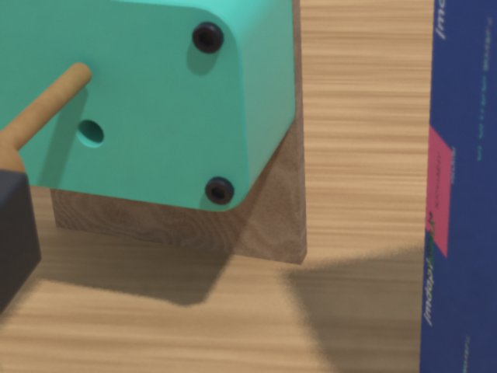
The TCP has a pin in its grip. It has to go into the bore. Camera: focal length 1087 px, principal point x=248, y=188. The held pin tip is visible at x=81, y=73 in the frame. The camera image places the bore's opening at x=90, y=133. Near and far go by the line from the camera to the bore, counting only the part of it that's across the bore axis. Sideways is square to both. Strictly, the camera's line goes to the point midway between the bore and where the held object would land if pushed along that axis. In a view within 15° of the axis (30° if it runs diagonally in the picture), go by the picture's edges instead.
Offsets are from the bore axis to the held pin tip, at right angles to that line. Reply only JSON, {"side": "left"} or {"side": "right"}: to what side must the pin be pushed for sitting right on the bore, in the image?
{"side": "right"}

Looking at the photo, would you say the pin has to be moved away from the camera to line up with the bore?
Yes

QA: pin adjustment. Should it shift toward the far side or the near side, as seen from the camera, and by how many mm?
Far side, 10 mm

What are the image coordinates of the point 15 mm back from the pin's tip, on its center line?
x=41, y=110

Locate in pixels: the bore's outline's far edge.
x=82, y=141

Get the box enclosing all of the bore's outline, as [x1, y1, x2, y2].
[76, 120, 103, 146]

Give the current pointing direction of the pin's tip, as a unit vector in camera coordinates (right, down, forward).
[0.32, -0.51, 0.80]

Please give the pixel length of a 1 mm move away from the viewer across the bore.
4.1

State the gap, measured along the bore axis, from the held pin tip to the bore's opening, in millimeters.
1

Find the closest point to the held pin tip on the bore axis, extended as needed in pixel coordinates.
x=86, y=137

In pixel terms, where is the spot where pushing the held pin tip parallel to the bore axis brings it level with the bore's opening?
x=84, y=70
